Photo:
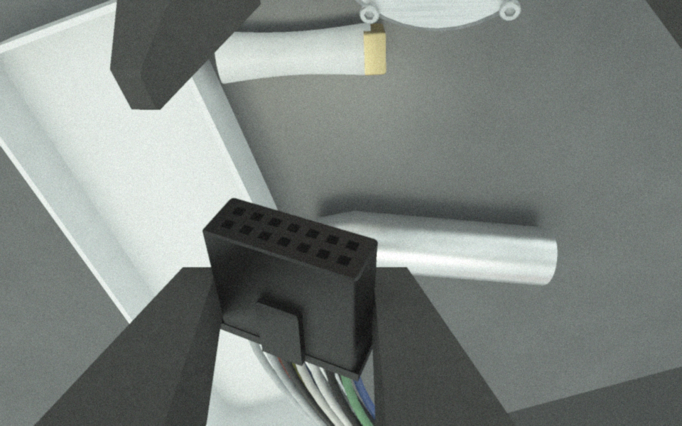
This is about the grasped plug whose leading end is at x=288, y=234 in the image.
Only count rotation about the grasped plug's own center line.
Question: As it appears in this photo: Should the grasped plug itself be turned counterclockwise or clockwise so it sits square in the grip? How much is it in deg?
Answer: 23° counterclockwise
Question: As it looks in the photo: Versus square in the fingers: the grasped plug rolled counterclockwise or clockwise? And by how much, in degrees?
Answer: 23° clockwise
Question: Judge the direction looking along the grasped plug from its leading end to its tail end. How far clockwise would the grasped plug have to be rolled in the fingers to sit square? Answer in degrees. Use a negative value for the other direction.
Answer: -23
